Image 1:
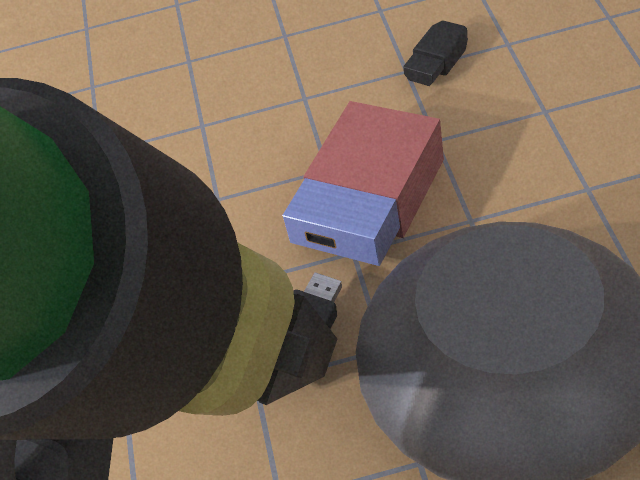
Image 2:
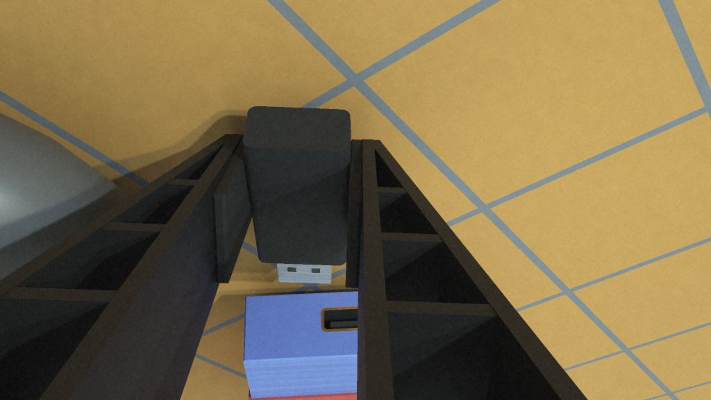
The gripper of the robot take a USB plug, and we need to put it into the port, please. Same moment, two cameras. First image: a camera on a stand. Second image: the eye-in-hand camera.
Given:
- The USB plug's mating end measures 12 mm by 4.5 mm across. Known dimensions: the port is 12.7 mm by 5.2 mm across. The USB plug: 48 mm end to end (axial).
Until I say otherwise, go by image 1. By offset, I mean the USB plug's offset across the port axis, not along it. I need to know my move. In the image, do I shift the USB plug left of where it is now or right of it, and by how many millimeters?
Left of it, 10.8 mm
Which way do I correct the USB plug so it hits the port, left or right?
left
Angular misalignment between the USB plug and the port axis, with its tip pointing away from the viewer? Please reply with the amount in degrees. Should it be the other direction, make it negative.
0
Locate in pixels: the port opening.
[320, 239]
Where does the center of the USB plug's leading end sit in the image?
[328, 279]
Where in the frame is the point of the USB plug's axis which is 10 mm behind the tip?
[318, 298]
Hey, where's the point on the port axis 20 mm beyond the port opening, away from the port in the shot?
[299, 276]
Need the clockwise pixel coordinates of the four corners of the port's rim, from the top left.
[305, 232], [333, 239], [335, 247], [307, 240]
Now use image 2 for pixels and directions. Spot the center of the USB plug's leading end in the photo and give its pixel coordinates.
[305, 275]
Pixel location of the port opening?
[349, 318]
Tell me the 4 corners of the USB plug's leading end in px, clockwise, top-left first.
[279, 265], [331, 267], [331, 284], [278, 282]
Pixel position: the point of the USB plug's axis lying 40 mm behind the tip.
[299, 159]
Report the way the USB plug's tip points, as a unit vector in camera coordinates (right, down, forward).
[-0.03, 0.61, 0.79]
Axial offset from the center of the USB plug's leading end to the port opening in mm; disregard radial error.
15.7 mm
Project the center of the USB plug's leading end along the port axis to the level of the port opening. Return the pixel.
[307, 308]
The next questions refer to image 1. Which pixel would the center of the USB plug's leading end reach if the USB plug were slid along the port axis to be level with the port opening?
[344, 250]
